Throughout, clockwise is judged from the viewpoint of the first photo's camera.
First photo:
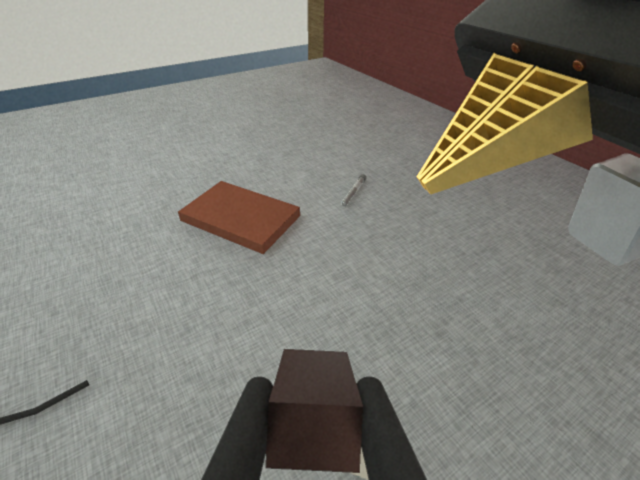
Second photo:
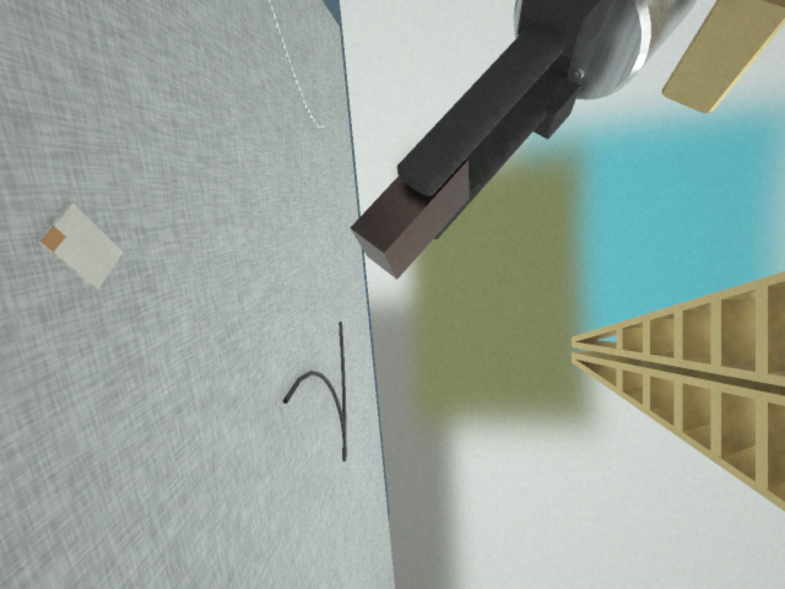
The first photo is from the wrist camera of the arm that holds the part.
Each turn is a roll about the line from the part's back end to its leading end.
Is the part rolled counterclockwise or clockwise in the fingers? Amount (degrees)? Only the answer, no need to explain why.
clockwise, 3°
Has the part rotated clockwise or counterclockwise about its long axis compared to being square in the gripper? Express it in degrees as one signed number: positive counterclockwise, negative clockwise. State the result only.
-3
